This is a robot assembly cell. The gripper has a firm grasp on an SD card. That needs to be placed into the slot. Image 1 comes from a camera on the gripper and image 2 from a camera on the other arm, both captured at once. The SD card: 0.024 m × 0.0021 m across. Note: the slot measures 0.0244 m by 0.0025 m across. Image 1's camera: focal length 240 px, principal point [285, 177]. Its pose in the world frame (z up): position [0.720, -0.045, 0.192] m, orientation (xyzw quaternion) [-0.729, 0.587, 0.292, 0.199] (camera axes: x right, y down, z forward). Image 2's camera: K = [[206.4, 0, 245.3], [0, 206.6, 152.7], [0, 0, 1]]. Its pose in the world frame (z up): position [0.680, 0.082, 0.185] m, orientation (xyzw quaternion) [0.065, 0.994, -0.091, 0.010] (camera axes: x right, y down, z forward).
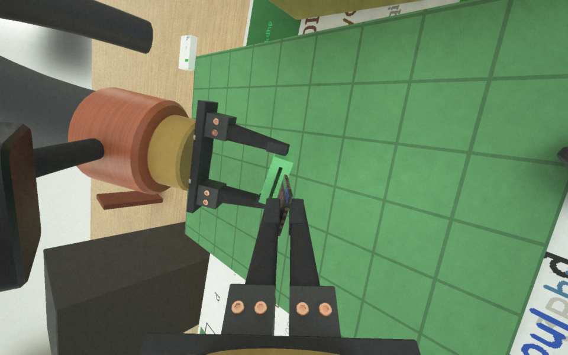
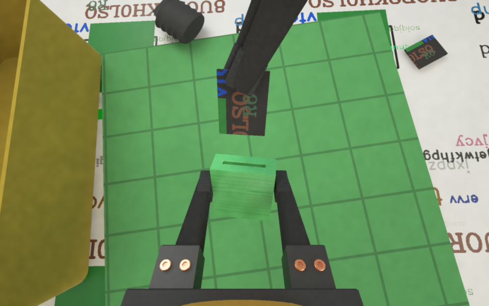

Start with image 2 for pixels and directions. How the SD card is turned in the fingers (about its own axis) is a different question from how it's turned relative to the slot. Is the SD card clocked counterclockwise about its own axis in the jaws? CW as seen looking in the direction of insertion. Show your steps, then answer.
Across its leading end, its midline runs from [219, 132] to [264, 135]
Square in the fingers, that would run from [219, 135] to [263, 132]
So it's rolled about 15° clockwise
So: No
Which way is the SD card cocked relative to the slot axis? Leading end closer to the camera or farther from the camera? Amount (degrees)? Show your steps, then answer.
If it were straight, the SD card would be seen about 58° from end-on
It's seen about 64° from end-on
Its back end leans 64 - 58 = 6° farther from the camera, so its leading end points closer to the camera
So: 6 degrees closer
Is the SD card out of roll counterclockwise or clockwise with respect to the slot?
Counterclockwise
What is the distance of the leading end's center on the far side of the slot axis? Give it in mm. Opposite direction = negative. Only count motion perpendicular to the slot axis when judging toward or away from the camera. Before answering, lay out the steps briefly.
Image 2: leading end at [242, 134], slot at [243, 163]
Image 1: leading end at [280, 191], slot at [275, 183]
Let g be the gap along the axis, d the offset away from image 2's camera, and s the offset to the right in image 2
s ≈ -1.2 mm
In image 2 it looks 15.7 mm out along the axis: 0.76 g + 0.65 d = 15.7
In image 1 it looks 4.1 mm across the axis (right is positive): 1.0 d - 0.04 s = 4.1
Solving: g = 17.2 mm, d = 4.1 mm
So: +4.1
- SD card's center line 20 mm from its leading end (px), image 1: [282, 206]
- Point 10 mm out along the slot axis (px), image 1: [274, 188]
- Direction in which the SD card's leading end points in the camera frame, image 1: [-0.08, -0.35, 0.94]
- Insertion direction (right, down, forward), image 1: [0.02, -0.31, 0.95]
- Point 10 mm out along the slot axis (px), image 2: [244, 149]
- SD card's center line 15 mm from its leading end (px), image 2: [242, 106]
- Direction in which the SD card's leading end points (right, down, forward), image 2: [-0.03, 0.85, 0.52]
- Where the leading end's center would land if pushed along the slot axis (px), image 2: [241, 159]
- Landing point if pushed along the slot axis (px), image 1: [281, 182]
